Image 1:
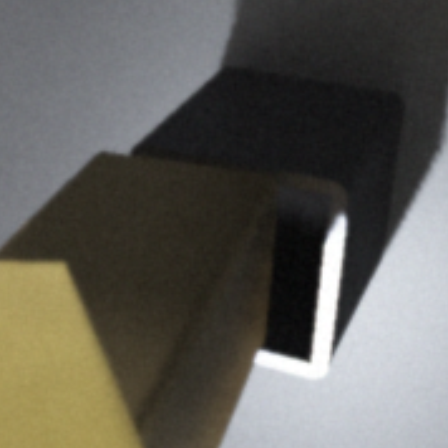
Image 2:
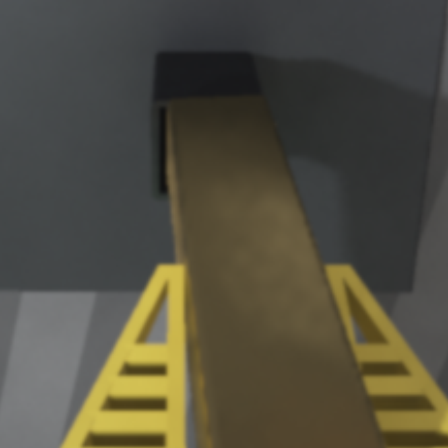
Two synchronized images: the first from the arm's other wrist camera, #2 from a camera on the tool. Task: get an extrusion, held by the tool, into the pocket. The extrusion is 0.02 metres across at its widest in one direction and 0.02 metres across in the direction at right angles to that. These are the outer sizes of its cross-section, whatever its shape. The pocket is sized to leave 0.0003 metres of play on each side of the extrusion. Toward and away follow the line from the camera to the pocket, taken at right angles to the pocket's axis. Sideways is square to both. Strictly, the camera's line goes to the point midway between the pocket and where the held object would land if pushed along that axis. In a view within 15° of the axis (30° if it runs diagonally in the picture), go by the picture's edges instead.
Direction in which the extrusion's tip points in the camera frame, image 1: [0.33, -0.36, 0.87]
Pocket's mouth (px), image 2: (207, 151)
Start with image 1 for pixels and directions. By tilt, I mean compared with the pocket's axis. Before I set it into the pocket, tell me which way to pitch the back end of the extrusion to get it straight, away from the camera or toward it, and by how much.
Away from the camera by 7°
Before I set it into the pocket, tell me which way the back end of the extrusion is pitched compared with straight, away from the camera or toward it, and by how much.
Toward the camera by 7°
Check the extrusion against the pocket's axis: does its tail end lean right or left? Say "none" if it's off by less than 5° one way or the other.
none
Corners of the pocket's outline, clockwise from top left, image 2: (158, 107), (258, 107), (254, 194), (158, 194)
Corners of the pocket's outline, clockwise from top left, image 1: (142, 156), (332, 195), (312, 365), (138, 319)
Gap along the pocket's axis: 2.7 mm
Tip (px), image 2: (216, 138)
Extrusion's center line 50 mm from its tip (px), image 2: (260, 344)
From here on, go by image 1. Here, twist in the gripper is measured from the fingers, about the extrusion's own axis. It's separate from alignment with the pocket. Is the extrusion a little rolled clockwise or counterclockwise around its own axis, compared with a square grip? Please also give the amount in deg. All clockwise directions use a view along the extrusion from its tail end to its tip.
0°
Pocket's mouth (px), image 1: (228, 261)
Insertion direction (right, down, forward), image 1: [0.44, -0.41, 0.80]
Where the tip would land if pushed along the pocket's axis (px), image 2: (215, 132)
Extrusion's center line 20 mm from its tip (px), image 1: (120, 338)
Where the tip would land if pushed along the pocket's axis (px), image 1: (188, 239)
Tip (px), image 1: (178, 250)
